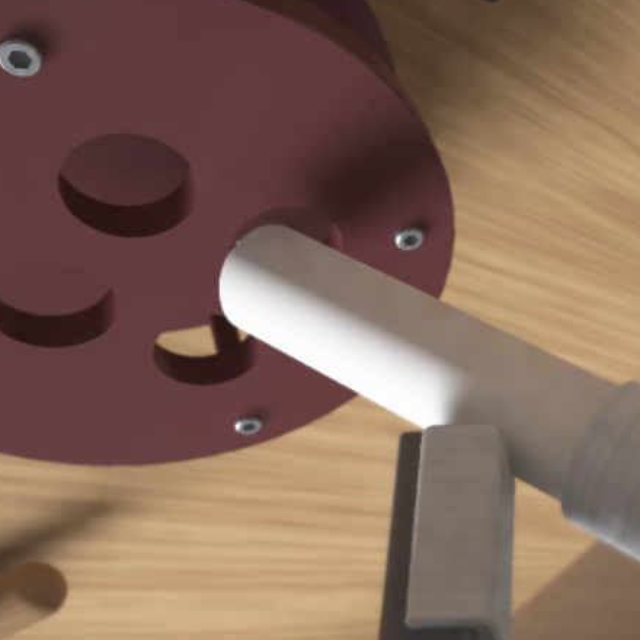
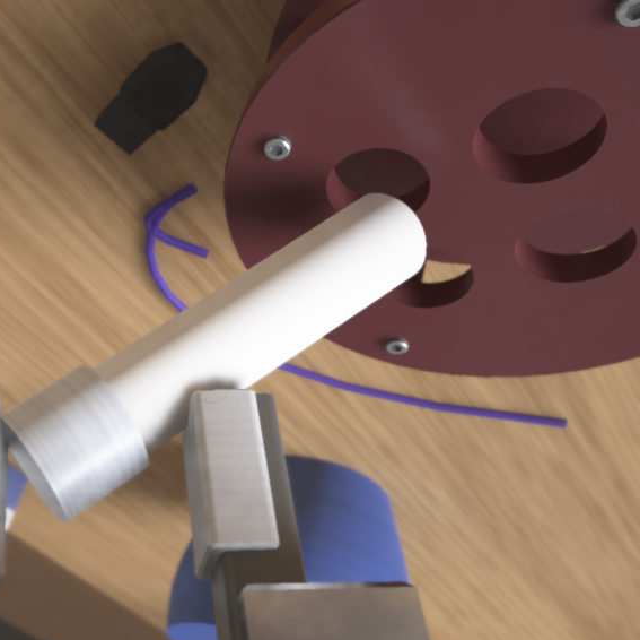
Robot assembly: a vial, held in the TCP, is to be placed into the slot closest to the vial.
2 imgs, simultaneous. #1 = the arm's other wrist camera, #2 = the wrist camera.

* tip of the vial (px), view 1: (260, 276)
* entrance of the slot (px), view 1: (287, 251)
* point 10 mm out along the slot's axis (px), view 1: (302, 298)
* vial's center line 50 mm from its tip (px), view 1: (547, 422)
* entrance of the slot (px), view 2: (376, 188)
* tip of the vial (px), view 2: (390, 234)
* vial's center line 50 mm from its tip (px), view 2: (155, 388)
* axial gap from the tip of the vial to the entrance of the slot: 6.4 mm
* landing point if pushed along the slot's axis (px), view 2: (396, 207)
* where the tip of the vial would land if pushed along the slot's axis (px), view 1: (251, 245)

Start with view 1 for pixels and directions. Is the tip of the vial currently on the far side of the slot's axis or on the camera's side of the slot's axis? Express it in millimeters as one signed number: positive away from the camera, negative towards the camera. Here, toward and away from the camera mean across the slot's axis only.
-2.5

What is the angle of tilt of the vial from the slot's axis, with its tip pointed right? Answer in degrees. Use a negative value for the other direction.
-34

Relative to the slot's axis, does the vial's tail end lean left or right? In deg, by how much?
right, 34 degrees

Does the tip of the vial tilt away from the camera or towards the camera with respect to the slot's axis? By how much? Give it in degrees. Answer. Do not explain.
away, 8 degrees

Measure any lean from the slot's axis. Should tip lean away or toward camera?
toward
